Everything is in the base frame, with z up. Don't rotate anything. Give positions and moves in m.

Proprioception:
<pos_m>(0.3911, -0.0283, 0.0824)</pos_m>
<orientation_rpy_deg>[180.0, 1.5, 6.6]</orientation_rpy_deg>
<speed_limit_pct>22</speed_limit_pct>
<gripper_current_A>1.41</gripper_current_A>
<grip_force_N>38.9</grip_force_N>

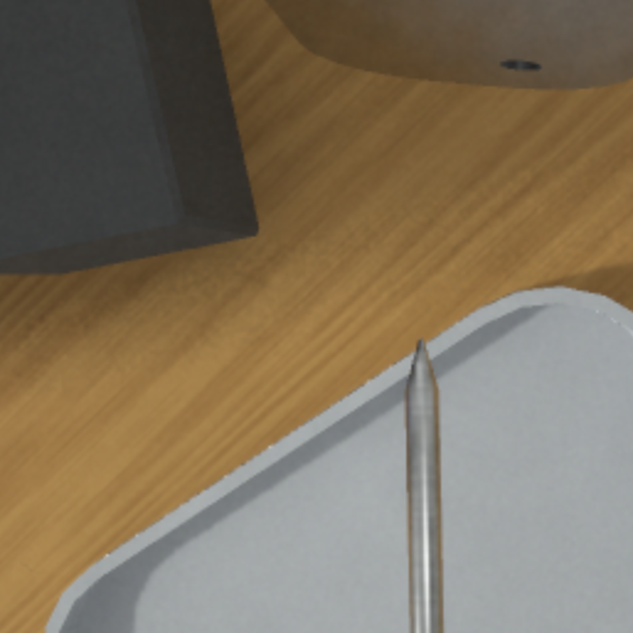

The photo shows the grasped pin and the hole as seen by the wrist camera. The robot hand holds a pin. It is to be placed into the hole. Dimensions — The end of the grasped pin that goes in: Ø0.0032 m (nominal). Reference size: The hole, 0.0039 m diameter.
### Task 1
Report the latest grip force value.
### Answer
38.9 N

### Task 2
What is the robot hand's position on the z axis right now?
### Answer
0.0824 m
